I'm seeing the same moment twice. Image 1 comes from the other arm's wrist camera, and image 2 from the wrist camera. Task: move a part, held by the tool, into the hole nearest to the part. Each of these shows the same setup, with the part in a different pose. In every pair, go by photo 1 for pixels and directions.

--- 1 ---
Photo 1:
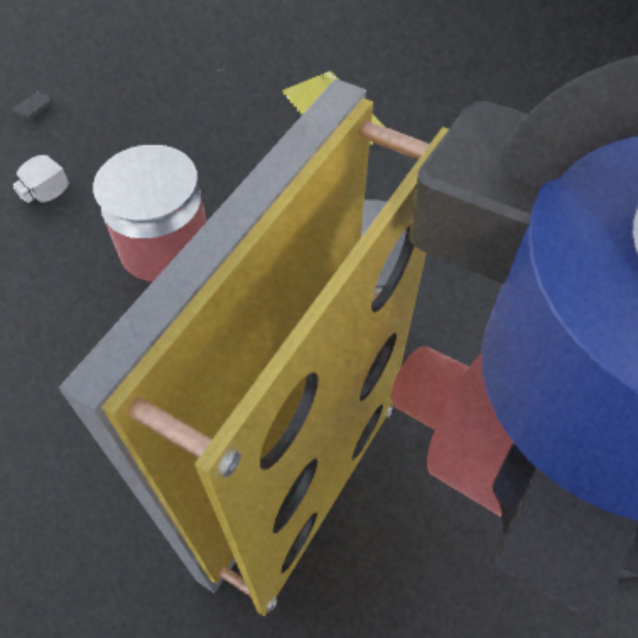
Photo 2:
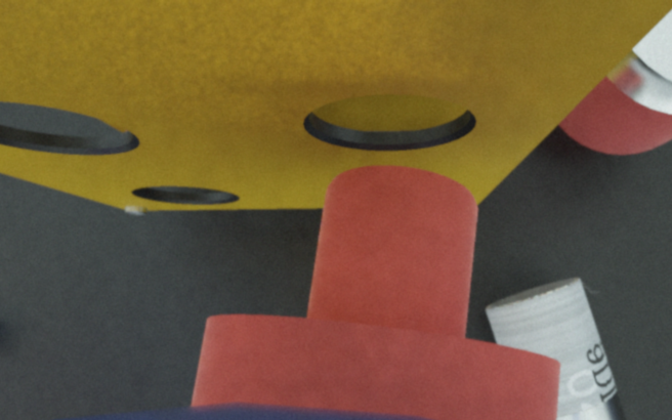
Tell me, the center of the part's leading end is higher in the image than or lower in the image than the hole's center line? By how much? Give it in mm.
2.2 mm higher
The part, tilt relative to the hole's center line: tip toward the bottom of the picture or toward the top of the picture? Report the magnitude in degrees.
1° up
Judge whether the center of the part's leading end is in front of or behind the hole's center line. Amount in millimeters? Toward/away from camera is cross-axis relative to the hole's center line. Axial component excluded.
0.1 mm behind
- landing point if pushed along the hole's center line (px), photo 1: x=381, y=362
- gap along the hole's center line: 12.0 mm

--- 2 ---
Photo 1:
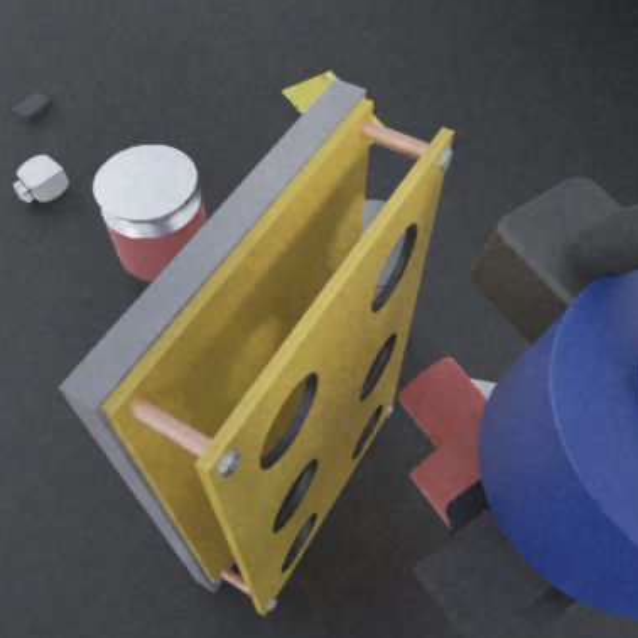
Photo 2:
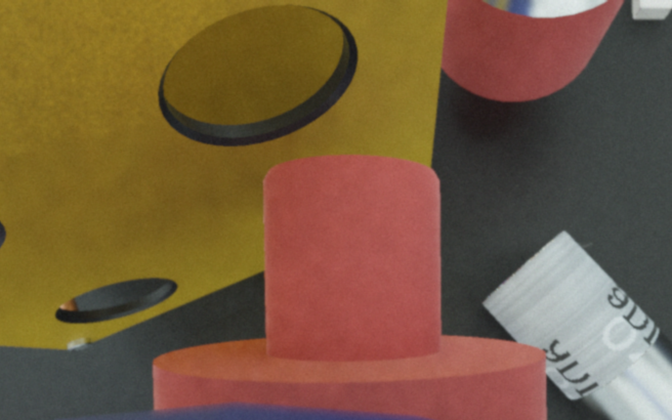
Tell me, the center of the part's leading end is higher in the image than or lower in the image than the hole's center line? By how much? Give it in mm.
4.1 mm higher
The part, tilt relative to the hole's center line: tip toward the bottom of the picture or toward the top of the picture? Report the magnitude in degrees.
24° up
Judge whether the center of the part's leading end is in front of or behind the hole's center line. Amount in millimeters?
6.4 mm behind
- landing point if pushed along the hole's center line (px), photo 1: x=386, y=359
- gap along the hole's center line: 16.1 mm

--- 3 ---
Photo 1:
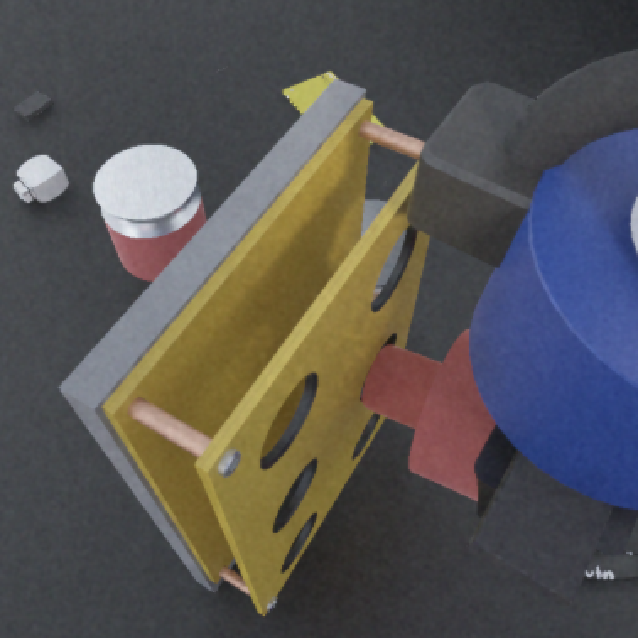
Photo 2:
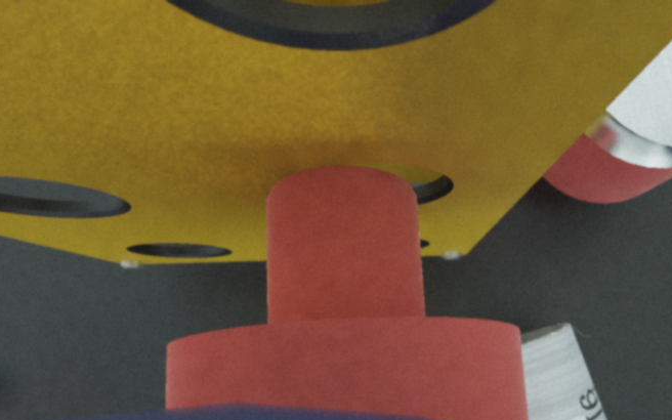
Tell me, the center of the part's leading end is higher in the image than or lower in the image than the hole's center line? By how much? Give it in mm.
3.1 mm lower
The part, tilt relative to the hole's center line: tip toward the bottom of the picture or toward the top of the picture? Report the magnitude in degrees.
5° down
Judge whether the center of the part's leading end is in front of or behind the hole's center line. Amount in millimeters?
4.6 mm in front
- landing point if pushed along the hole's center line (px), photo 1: x=372, y=373
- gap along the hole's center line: 1.8 mm
